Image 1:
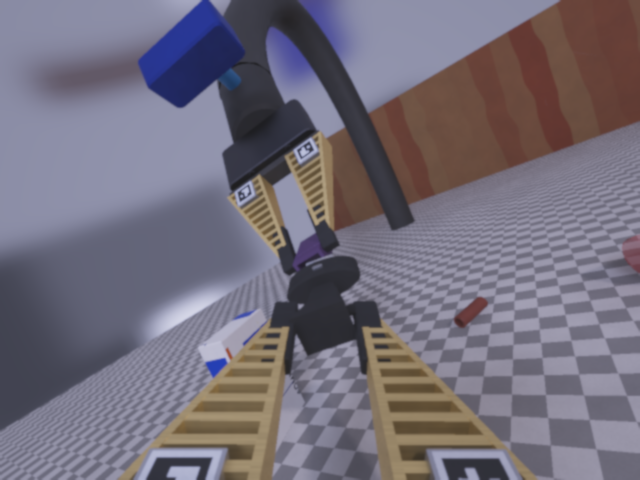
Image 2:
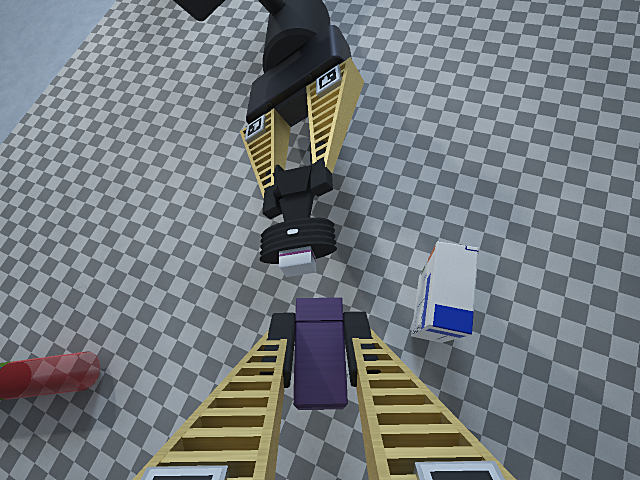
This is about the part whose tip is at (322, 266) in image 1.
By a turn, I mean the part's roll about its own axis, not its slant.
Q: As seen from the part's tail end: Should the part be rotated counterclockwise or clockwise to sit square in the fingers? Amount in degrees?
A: clockwise, 21°
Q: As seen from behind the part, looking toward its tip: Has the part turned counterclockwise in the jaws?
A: yes
